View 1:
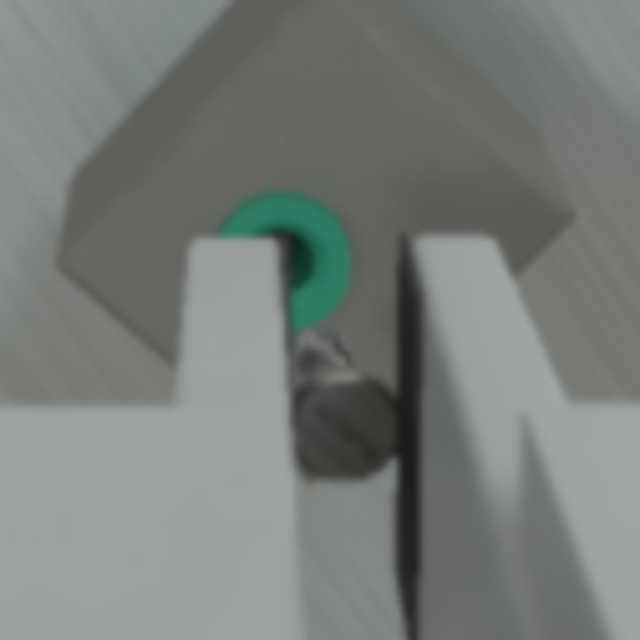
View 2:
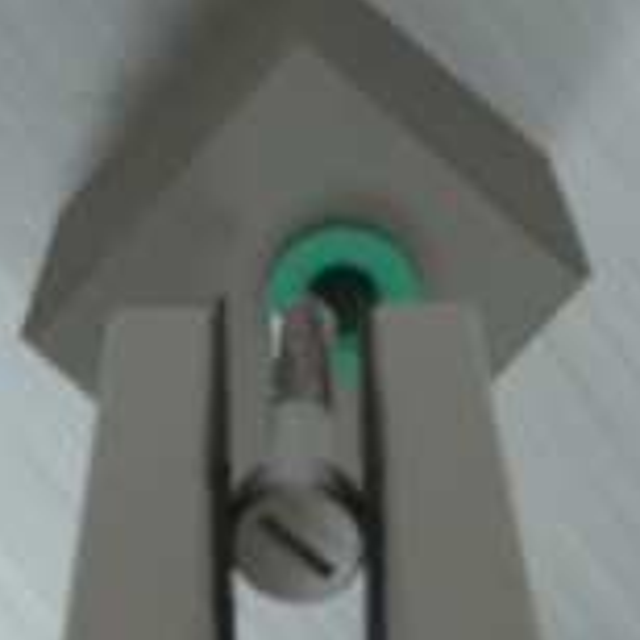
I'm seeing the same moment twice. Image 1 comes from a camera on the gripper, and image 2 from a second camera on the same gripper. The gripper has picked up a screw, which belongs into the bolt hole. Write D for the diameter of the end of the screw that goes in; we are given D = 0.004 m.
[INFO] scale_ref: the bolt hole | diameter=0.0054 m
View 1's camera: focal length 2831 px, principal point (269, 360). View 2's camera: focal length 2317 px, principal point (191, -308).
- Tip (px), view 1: (321, 351)
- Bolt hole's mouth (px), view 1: (281, 265)
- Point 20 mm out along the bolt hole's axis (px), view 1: (288, 343)
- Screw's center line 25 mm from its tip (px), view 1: (344, 427)
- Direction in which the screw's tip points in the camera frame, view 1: [-0.04, -0.20, 0.98]
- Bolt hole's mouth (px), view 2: (343, 304)
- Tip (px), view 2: (305, 323)
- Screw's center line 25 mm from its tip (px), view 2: (297, 536)
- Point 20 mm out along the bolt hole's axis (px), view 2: (350, 418)
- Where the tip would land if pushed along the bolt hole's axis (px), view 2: (304, 261)
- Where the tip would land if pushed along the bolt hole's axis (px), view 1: (315, 304)
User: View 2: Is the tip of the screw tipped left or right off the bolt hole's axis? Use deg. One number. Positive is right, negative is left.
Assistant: 1.5
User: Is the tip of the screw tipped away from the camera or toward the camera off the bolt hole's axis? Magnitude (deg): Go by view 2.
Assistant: Toward, 6.5°
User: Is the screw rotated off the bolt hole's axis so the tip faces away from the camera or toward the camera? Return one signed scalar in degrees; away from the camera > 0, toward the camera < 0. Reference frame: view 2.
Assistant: -6.5
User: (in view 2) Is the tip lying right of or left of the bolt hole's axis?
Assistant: Left
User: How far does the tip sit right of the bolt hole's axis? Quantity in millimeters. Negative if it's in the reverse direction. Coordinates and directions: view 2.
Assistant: -3
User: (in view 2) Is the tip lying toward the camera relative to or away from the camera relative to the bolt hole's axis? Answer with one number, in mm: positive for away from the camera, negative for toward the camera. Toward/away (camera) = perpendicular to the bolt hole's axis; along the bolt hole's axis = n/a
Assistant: -3
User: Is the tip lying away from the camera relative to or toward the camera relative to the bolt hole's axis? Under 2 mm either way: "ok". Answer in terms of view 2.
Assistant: Toward
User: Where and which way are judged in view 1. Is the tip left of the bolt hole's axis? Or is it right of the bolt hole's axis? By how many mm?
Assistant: Right, 2 mm
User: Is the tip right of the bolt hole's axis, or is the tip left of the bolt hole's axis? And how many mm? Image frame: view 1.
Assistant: Right, 2 mm
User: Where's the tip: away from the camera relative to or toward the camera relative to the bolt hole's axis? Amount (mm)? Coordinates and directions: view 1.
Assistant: Away, 3 mm
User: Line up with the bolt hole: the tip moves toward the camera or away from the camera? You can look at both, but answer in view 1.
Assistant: Toward
